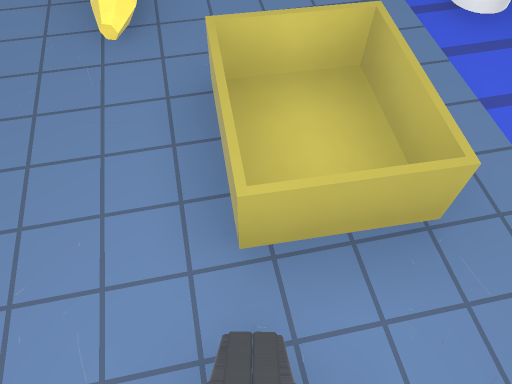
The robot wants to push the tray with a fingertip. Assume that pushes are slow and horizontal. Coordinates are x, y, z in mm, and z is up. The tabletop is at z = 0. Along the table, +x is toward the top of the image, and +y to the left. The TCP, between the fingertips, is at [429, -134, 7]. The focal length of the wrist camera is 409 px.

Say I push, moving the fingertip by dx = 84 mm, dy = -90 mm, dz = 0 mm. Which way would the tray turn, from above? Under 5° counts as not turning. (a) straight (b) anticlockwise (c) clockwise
b

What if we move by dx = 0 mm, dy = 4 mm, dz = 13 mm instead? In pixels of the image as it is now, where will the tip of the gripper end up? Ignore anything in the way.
[240, 335]
